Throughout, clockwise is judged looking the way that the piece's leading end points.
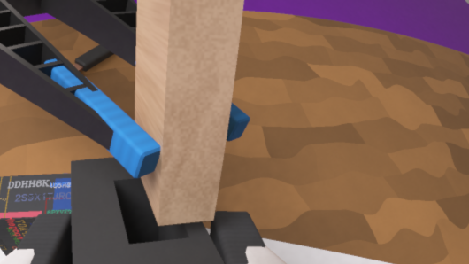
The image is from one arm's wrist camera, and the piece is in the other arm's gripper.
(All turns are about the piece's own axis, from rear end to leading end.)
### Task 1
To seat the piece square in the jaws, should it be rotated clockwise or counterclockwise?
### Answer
counterclockwise
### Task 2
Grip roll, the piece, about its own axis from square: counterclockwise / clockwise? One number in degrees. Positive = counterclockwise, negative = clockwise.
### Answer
-30.5
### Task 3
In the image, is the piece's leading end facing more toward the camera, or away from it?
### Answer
away
